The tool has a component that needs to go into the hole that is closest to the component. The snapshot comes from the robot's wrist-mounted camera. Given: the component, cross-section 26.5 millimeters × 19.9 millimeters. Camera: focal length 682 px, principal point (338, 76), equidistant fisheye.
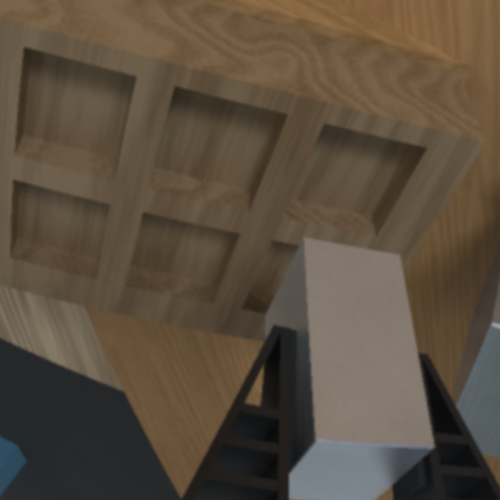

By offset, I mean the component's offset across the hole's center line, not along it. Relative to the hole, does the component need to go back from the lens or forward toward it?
Back from the lens, 3.2 mm.

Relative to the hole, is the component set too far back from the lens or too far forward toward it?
Too far forward toward the lens, 3.2 mm.

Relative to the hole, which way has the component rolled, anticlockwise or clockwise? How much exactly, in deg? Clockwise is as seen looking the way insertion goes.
0°

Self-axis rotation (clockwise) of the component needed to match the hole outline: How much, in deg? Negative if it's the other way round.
0

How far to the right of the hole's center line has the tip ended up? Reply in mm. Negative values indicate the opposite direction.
-7.3

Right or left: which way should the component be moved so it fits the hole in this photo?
right
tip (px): (329, 286)
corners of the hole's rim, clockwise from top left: (324, 123), (427, 147), (375, 237), (281, 218)
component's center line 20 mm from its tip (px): (336, 368)
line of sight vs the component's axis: 52°
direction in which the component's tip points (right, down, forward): [-0.07, -0.57, 0.82]
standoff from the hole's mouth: 32.8 mm
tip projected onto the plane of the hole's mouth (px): (320, 178)
